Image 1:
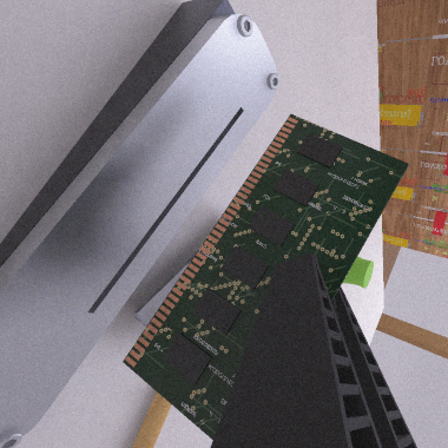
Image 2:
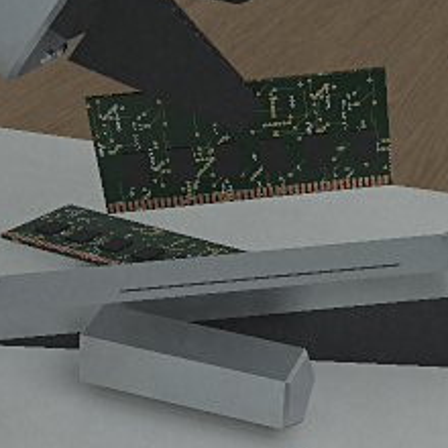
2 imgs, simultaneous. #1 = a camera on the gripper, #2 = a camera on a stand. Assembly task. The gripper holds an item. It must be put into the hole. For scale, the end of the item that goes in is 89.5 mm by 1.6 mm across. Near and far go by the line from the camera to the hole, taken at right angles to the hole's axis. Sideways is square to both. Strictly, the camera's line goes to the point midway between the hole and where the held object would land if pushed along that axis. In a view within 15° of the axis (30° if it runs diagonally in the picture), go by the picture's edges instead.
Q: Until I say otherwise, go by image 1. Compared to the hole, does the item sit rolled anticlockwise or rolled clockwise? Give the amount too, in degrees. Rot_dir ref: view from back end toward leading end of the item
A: anticlockwise, 1.2 degrees
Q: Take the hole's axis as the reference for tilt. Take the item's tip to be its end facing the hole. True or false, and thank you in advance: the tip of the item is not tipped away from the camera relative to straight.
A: True
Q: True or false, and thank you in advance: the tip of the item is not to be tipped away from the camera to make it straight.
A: False
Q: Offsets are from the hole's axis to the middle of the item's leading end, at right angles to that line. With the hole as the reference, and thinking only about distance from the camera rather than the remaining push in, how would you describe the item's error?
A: Closer to the camera than the target
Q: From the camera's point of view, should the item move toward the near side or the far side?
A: Toward the far side.
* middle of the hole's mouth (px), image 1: (172, 202)
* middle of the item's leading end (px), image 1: (214, 227)
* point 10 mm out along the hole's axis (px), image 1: (188, 211)
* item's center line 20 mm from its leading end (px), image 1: (267, 259)
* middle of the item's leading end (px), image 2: (250, 198)
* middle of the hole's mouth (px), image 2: (259, 278)
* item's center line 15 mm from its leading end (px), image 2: (245, 158)
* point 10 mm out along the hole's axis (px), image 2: (256, 248)
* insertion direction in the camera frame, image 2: [0.08, 0.91, 0.41]
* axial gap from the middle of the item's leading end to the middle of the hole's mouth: 26.4 mm
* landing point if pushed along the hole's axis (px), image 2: (259, 276)
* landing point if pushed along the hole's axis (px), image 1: (168, 200)
